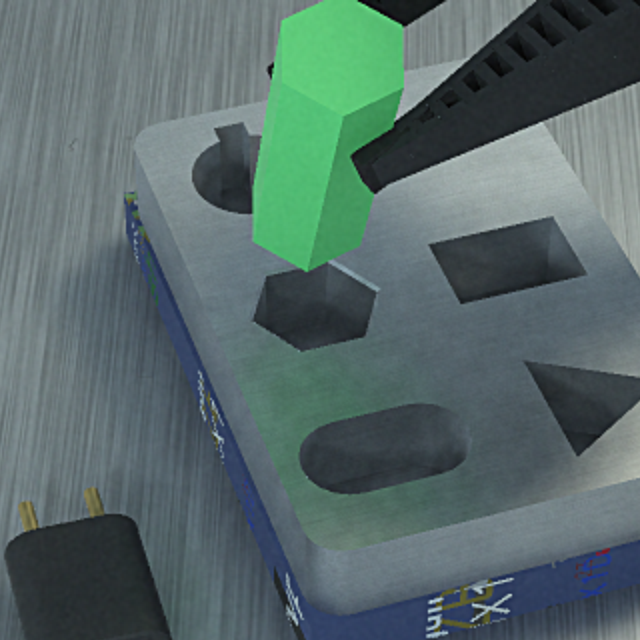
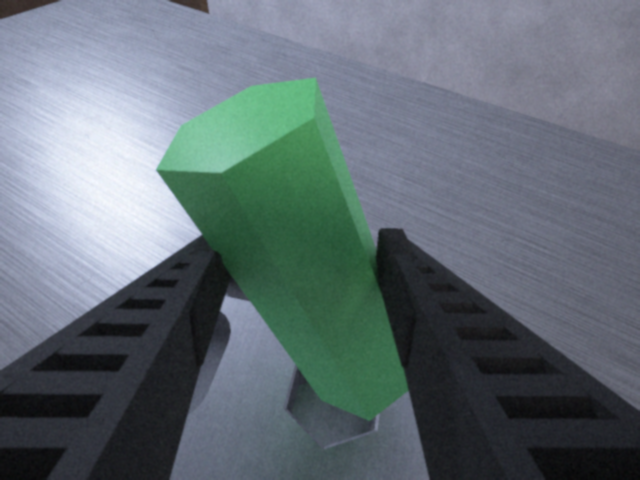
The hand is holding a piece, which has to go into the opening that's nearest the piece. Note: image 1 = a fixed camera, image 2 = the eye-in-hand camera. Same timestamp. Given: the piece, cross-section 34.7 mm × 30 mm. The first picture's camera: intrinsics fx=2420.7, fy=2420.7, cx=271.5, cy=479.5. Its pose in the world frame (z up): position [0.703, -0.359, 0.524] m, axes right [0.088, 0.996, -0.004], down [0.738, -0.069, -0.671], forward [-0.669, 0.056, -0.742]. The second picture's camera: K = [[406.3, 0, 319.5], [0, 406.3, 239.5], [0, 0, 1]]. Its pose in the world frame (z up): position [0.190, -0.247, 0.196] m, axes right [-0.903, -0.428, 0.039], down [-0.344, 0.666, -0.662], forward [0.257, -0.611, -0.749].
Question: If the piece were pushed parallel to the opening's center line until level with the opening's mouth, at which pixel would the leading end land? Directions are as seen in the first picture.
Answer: (306, 284)
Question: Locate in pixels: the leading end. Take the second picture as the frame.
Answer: (365, 367)
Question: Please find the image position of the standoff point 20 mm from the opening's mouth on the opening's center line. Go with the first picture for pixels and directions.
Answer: (315, 251)
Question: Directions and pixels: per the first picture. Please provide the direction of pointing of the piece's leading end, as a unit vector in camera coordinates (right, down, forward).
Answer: [-0.09, 0.34, 0.94]
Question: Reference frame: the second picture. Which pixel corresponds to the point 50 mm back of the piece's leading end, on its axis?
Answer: (312, 264)
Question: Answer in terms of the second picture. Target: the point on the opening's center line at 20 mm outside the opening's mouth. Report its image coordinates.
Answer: (338, 370)
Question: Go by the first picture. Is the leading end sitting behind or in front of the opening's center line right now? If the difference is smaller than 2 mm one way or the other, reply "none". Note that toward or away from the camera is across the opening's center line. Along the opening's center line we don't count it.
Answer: Behind
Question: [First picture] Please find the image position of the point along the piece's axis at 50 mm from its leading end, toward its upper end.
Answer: (325, 130)
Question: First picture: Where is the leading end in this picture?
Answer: (306, 215)
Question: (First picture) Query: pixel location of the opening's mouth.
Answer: (315, 303)
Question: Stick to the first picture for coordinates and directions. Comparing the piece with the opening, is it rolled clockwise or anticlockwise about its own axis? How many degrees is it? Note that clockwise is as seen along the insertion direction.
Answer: Anticlockwise, 13°
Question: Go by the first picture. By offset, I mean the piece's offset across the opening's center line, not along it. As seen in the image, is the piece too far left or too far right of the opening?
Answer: Too far left
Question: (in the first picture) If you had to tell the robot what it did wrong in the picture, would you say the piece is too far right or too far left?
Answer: I'd say it's too far left.
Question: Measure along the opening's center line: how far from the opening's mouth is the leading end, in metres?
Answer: 0.026 m
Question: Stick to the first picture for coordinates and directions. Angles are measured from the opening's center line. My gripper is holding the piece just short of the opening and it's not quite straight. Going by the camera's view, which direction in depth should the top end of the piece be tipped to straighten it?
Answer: Away from the camera
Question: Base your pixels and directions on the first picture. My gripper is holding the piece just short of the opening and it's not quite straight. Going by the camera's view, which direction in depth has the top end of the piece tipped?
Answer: Toward the camera
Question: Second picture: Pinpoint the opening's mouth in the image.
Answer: (334, 392)
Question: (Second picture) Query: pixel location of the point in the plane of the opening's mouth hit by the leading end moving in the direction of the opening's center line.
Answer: (356, 397)
